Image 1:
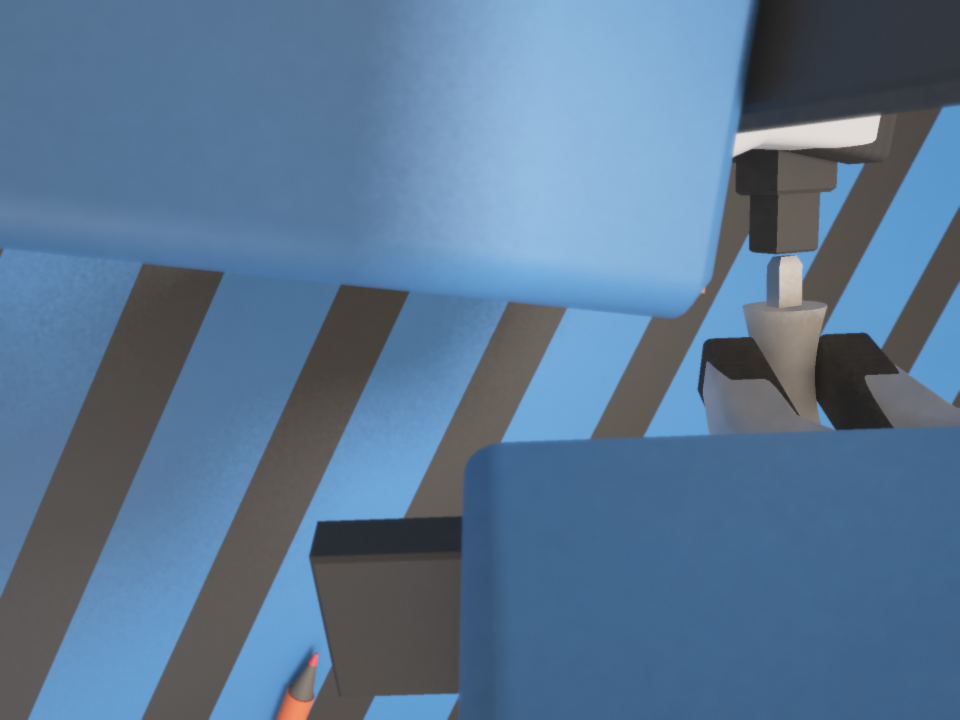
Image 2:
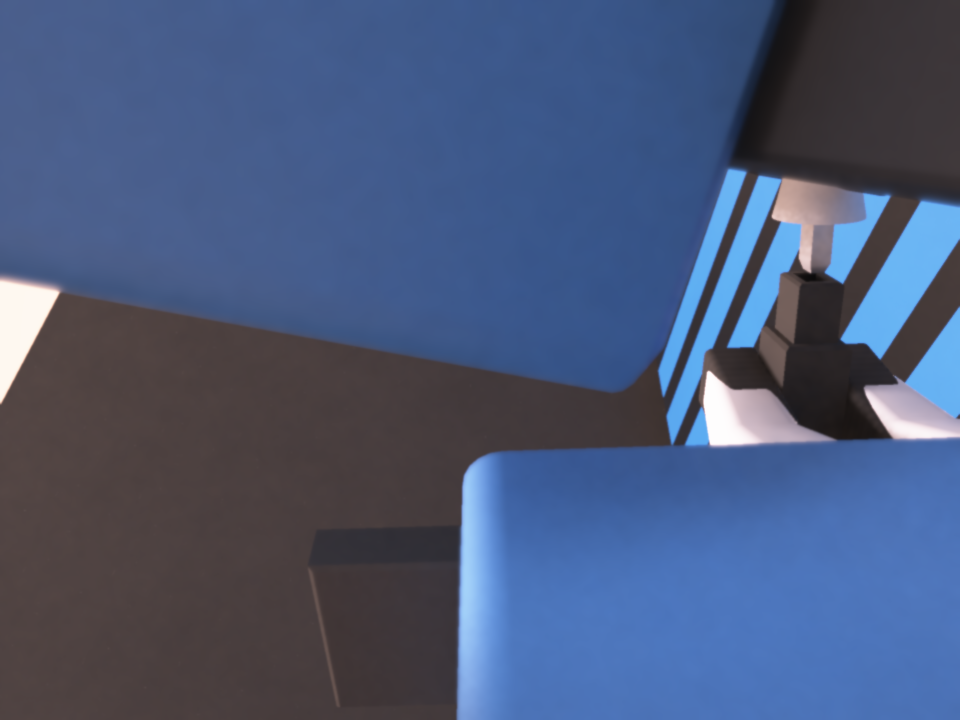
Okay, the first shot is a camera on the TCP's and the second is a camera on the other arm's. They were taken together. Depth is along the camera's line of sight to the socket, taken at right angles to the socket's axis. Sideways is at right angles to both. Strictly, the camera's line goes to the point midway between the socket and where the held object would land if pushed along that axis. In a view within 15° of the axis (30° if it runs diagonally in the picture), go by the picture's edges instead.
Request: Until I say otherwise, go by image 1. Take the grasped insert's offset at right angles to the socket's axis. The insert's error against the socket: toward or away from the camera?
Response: Away
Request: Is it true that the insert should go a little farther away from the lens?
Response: No
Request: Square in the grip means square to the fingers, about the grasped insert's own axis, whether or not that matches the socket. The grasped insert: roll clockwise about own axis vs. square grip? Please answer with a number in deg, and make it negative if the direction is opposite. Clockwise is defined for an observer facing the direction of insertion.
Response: +21
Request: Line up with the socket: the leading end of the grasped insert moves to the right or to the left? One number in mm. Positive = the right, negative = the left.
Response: 0
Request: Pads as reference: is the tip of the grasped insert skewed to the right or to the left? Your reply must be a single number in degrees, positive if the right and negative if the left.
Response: -1
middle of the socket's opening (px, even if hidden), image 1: [782, 251]
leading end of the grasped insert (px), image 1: [784, 256]
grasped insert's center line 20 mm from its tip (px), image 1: [783, 385]
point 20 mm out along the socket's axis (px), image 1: [778, 382]
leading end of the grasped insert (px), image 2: [813, 270]
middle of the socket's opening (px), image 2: [811, 276]
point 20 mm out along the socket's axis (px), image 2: [827, 127]
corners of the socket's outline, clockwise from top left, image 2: [794, 273], [816, 272], [829, 280], [806, 281]
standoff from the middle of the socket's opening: 1 mm
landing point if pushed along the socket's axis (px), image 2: [813, 275]
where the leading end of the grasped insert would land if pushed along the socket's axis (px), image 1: [784, 251]
